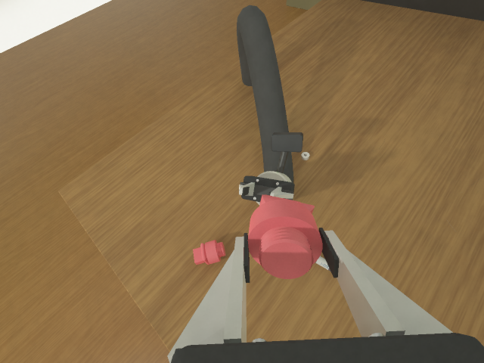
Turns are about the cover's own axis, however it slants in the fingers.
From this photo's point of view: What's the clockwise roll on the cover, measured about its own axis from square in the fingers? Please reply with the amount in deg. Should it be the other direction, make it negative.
16
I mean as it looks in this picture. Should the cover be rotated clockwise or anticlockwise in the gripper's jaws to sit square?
anticlockwise
